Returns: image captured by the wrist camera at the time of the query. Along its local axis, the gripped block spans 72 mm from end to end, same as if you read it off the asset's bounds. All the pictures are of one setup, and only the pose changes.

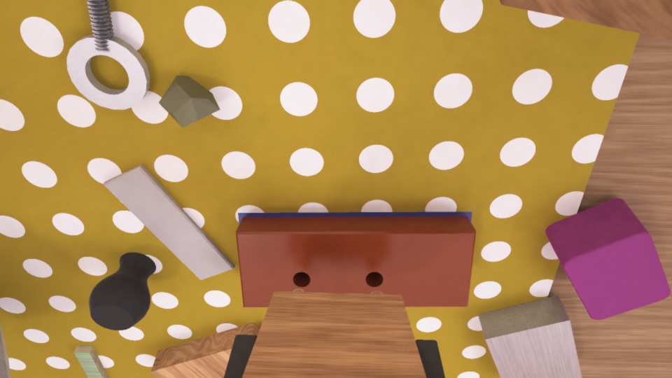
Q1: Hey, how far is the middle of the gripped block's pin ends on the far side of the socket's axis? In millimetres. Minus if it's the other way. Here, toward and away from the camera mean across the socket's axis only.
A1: +0.2

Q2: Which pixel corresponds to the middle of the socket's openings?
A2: (338, 279)

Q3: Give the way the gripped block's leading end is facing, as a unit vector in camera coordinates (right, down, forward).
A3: [0.02, -0.19, 0.98]

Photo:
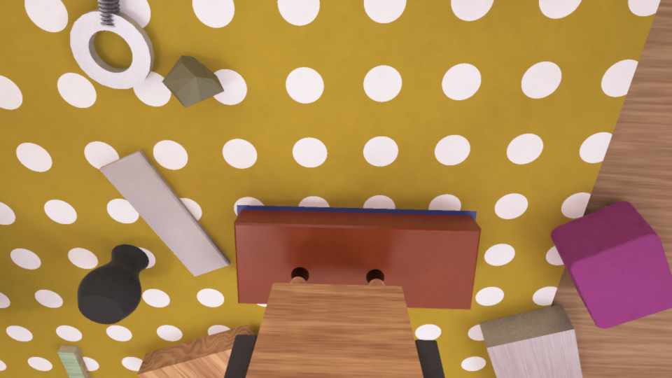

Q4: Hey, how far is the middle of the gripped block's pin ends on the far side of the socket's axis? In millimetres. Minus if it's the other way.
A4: 0.0

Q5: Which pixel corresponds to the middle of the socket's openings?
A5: (337, 276)

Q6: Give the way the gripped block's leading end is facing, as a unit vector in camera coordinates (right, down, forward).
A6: [0.02, -0.31, 0.95]

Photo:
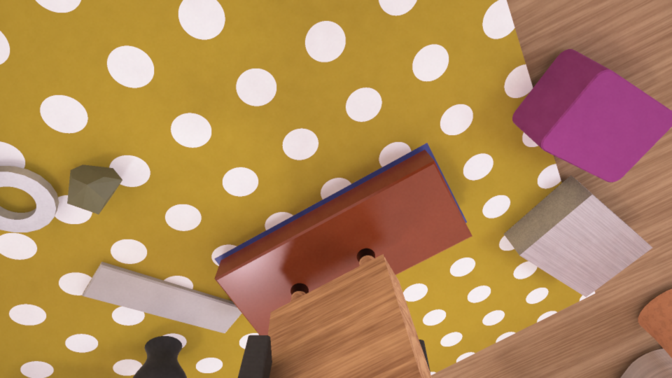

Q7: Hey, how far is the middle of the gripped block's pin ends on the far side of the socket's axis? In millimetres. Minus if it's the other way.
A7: 0.0

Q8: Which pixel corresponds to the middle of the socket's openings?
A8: (332, 273)

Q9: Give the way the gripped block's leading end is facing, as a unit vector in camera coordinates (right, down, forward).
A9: [-0.06, -0.36, 0.93]

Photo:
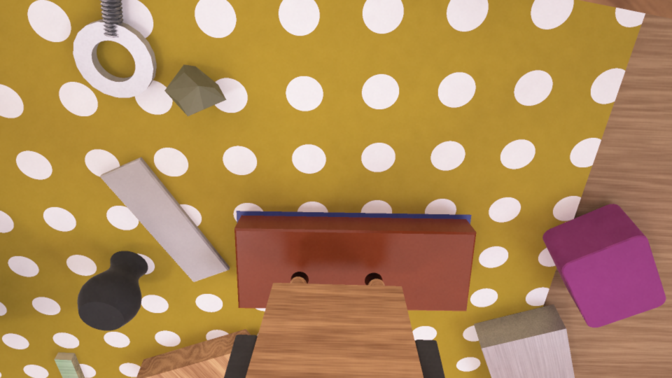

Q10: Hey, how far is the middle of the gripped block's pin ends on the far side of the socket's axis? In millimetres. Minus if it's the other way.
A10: -2.9

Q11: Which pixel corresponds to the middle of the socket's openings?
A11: (336, 280)

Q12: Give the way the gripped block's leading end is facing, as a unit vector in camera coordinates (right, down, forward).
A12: [0.02, -0.31, 0.95]

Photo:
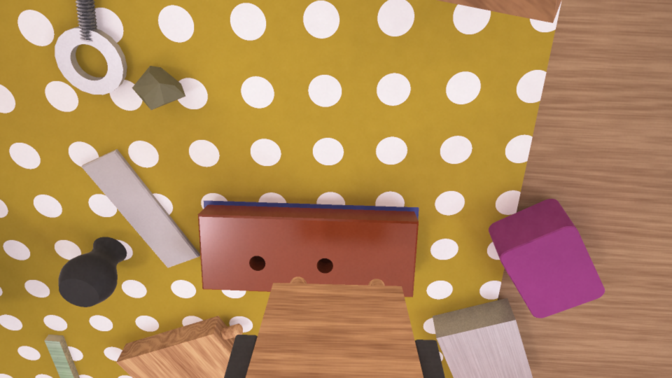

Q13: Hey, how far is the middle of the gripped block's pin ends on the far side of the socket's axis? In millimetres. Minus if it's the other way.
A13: -7.0

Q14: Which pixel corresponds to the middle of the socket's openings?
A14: (291, 264)

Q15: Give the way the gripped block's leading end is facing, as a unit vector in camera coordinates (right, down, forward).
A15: [0.02, -0.31, 0.95]

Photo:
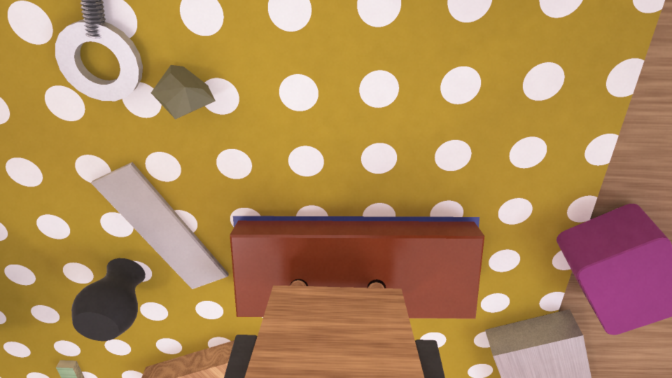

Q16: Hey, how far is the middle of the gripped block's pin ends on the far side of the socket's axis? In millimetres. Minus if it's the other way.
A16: 0.0

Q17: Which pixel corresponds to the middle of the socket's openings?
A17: (337, 287)

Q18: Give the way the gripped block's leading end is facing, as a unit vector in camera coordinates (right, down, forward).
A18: [0.01, -0.27, 0.96]

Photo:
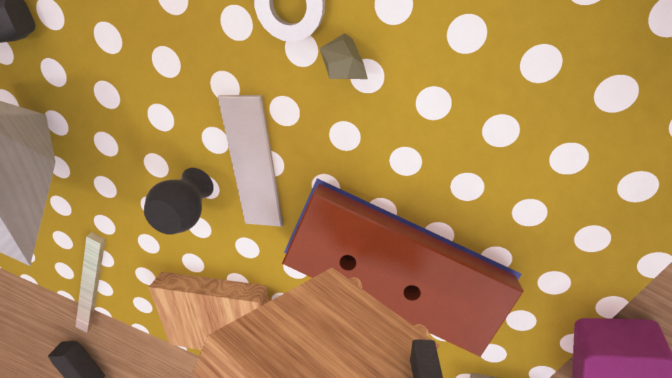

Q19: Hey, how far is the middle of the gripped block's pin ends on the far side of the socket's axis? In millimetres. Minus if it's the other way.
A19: +1.3

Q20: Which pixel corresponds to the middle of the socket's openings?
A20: (379, 277)

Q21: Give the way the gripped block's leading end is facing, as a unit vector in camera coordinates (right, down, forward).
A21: [0.47, -0.11, 0.88]

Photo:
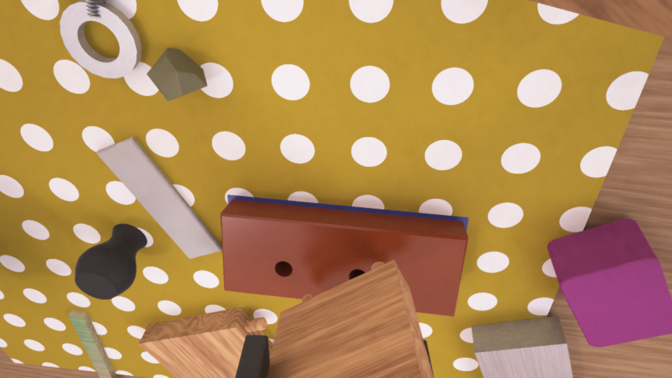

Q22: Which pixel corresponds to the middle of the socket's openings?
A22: (320, 273)

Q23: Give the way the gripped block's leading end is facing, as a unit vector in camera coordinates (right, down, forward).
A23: [0.02, -0.31, 0.95]
